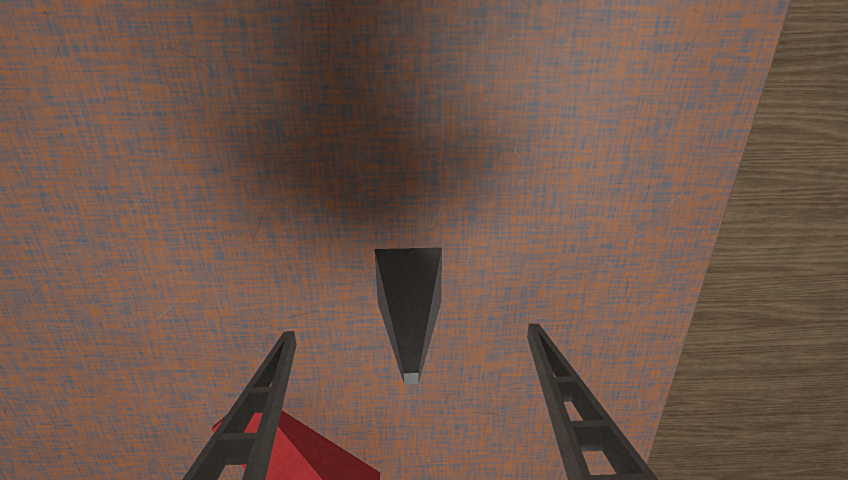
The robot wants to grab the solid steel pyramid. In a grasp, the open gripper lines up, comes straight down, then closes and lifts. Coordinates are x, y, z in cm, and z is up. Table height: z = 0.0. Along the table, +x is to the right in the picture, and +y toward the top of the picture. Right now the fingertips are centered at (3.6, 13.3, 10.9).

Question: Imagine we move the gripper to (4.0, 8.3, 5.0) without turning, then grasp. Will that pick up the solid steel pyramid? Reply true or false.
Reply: true

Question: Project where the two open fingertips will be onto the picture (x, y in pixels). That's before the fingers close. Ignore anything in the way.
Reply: (339, 340) and (498, 334)
